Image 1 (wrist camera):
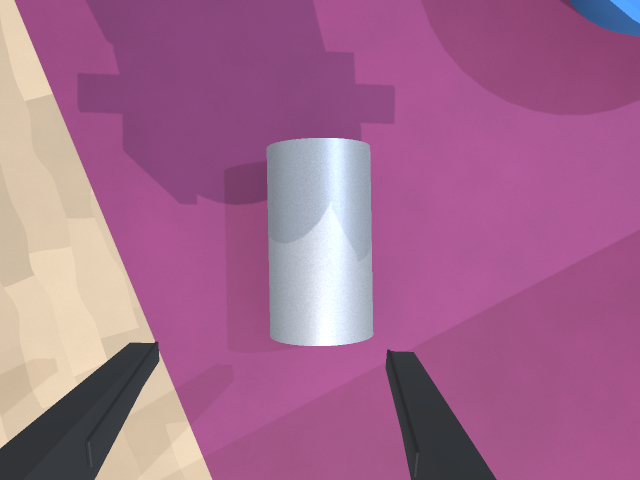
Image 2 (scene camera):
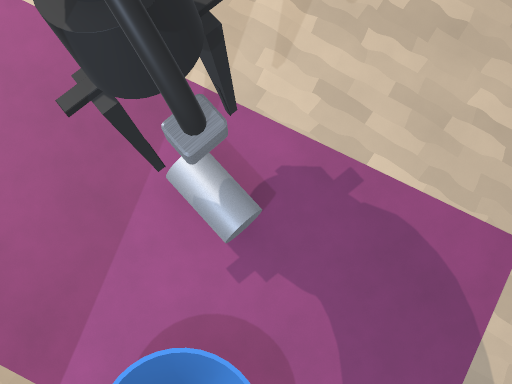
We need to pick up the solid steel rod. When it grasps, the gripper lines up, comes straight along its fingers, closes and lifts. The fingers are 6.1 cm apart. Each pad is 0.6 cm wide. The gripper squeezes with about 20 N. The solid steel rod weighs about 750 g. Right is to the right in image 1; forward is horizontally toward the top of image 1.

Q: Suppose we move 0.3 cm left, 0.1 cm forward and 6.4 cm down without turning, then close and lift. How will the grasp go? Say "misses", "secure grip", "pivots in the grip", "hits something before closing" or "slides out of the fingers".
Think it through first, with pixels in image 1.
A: Open fingertips: (205, 308) and (355, 313)
Their height above the table: 1.6 cm
Way in: a finger hits the solid steel rod at (360, 341).
Answer: hits something before closing

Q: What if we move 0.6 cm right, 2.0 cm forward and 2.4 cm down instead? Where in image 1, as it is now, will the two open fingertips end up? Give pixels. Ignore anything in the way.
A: (201, 269) and (392, 276)

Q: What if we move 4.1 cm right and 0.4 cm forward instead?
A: (310, 336) and (536, 344)

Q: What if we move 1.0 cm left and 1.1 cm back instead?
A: (121, 390) and (348, 398)

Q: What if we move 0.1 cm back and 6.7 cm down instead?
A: (213, 311) and (361, 316)
